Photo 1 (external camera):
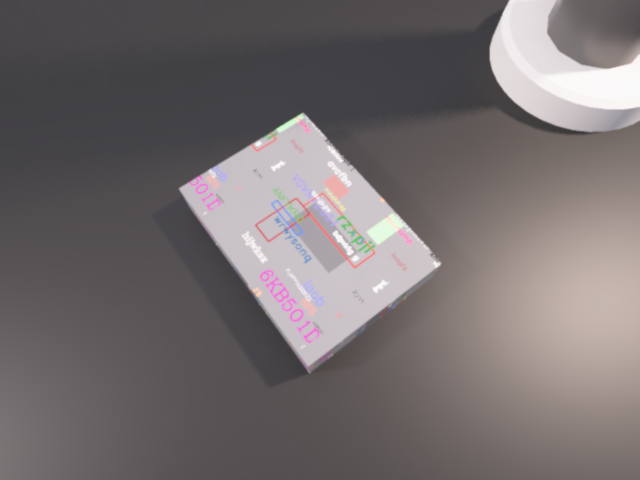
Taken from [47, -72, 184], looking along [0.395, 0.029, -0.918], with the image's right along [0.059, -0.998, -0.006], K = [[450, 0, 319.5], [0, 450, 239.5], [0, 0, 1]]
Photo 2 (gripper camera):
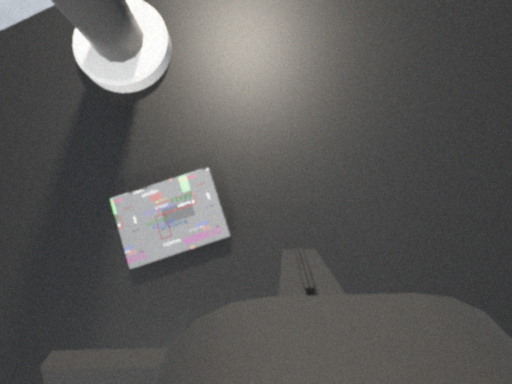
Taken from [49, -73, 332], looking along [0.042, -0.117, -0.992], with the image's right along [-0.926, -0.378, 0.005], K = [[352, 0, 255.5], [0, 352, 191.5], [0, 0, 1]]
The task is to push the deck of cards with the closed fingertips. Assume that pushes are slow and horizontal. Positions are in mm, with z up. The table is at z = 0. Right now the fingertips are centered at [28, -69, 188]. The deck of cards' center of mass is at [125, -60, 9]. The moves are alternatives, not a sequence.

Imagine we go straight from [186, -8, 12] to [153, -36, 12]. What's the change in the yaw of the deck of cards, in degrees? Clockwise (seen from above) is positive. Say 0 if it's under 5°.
0

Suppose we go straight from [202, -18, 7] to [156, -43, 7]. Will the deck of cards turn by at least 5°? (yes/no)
no
